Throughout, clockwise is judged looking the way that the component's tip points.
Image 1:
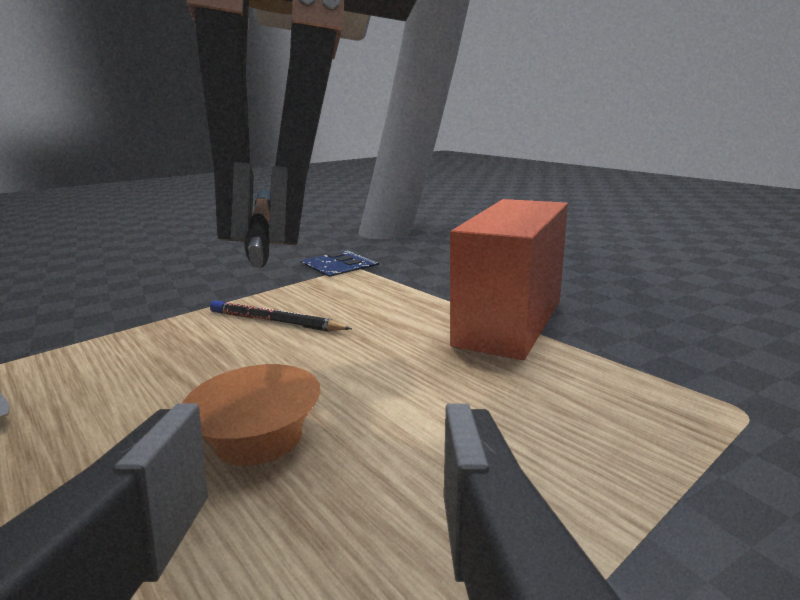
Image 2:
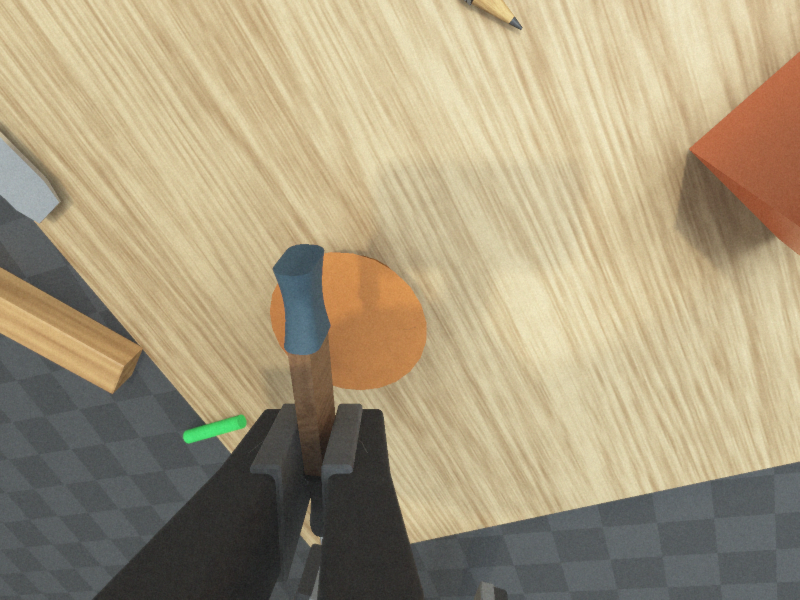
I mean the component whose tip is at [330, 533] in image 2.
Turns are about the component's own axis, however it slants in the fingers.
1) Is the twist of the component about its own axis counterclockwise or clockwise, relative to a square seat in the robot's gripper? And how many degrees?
9 deg clockwise

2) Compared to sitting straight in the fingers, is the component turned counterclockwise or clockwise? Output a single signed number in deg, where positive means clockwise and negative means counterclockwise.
9
